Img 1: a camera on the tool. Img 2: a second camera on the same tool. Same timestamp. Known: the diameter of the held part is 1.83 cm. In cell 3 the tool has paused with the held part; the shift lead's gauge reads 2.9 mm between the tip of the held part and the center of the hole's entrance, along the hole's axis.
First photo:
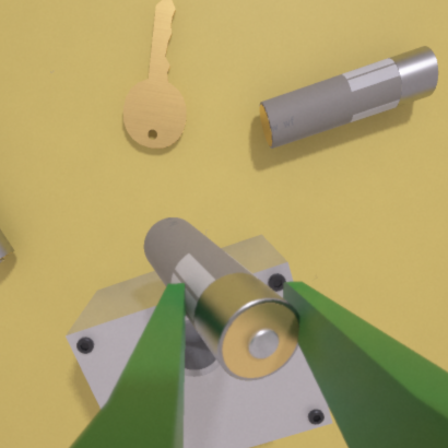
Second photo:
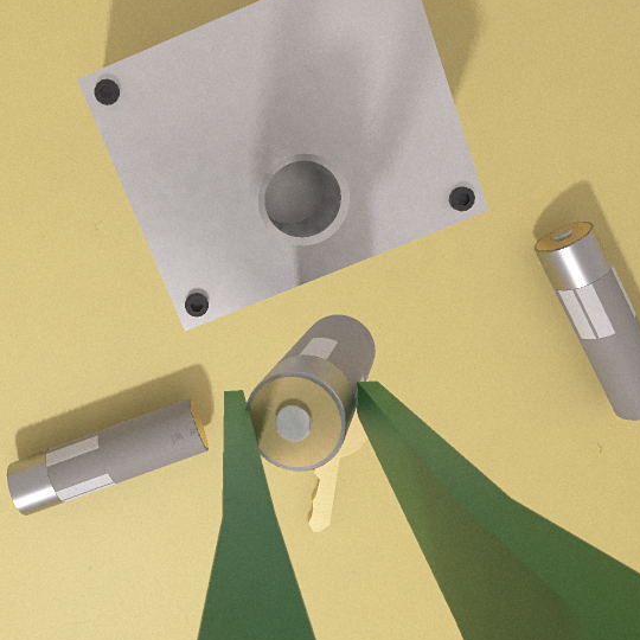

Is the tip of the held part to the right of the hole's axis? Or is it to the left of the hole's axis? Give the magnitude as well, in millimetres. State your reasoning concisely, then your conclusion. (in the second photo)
Leading end at (338, 349), hole at (304, 200)
Gap along the axis ≈ 2.9 mm
Pushed straight in, it lands at (336, 346)
Its miss has a component of 38.7 px right
Scale that way ≈ 3.93 px/mm
Offset = 38.7 / 3.93 = 9.8 mm
Final answer: 9.8 mm right
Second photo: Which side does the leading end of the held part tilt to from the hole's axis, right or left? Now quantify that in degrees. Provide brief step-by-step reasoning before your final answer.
Leading end at (338, 349)
50 mm back along its center line: (307, 400)
If it were straight, that would be at (389, 427)
The difference has a component of 80.3 px left
At about 5.14 px/mm, that's 80.3 / 5.14 = 15.6 mm
Its tail end leans asin(15.6 / 50) = 18° that way, so its leading end points right
Final answer: 18° right
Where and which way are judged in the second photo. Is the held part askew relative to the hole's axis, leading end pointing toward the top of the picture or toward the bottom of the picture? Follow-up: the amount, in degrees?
5° down
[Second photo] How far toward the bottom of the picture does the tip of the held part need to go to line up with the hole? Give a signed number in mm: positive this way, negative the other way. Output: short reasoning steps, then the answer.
Leading end at (338, 349), hole at (304, 200)
Gap along the axis ≈ 2.9 mm
Pushed straight in, it lands at (336, 346)
Its miss has a component of 146.1 px toward the bottom of the picture
Scale that way ≈ 3.86 px/mm
Offset = 146.1 / 3.86 = 37.8 mm
Final answer: -37.8
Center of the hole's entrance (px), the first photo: (194, 348)
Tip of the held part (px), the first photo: (171, 244)
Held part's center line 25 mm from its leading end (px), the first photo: (195, 271)
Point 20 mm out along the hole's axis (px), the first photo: (195, 375)
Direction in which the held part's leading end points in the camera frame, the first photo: [-0.32, -0.41, 0.85]
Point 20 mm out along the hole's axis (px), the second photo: (317, 210)
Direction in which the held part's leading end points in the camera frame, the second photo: [0.30, -0.13, 0.94]
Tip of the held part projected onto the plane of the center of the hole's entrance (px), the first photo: (171, 243)
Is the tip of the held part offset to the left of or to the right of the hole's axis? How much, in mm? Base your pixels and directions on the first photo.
9.5 mm left
